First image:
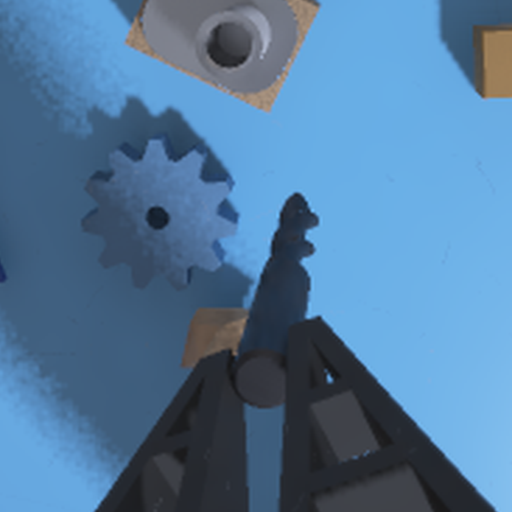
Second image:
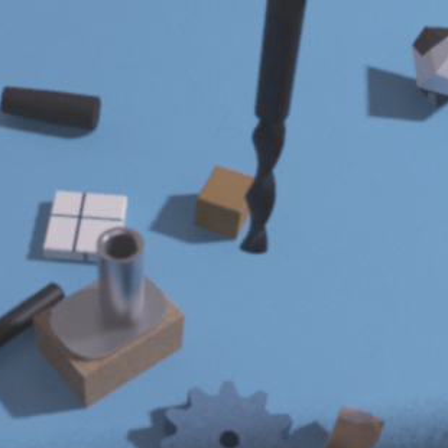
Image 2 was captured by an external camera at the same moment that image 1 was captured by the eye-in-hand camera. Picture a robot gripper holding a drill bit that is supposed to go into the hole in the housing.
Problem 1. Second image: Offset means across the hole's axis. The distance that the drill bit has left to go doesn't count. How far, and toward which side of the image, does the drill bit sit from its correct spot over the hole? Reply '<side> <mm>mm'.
right 43.6mm

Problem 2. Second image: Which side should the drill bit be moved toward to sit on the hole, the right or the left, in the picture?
left

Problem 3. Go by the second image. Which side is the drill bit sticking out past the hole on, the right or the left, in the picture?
right

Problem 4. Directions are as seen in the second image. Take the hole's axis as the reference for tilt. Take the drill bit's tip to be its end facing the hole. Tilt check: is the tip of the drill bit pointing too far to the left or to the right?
right

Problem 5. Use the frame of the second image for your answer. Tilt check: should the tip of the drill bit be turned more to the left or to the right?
left

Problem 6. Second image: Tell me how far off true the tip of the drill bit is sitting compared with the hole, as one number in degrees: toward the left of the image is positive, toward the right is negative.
-2°
